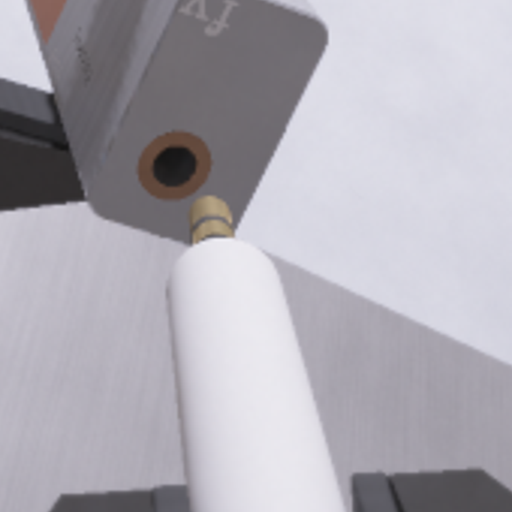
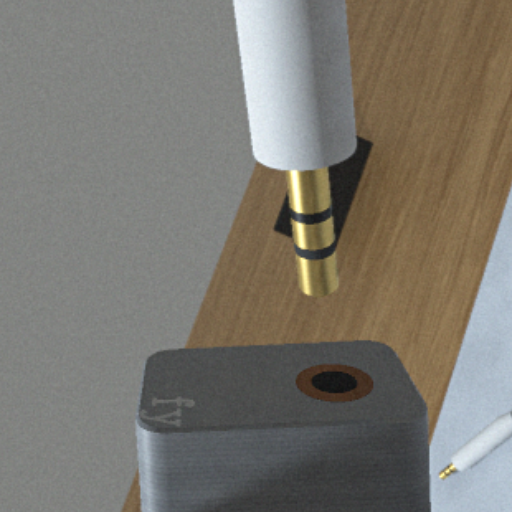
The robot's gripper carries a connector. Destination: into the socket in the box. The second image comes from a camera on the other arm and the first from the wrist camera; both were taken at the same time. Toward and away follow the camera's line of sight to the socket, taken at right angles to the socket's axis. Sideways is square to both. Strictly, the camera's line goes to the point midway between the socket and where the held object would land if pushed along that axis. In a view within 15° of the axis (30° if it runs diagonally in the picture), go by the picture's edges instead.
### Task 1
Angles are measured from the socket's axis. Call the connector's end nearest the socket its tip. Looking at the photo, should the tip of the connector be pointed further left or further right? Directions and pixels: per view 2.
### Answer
It should be pointed further left.
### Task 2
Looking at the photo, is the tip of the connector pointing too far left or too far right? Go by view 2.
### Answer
It's pointing too far right.
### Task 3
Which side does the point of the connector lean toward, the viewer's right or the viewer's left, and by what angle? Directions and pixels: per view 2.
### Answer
The viewer's right, 3°
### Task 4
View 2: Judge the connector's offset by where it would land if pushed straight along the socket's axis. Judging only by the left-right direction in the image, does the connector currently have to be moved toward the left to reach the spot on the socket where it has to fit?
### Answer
No
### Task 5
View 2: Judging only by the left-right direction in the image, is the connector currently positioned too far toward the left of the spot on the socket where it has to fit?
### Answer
Yes
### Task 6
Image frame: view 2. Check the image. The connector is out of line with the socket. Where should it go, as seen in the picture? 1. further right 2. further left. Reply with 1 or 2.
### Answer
1
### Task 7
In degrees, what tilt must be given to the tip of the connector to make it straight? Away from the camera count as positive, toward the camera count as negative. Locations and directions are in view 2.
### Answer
-15°
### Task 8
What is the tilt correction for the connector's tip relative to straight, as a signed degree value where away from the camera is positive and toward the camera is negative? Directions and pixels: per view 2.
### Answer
-15°
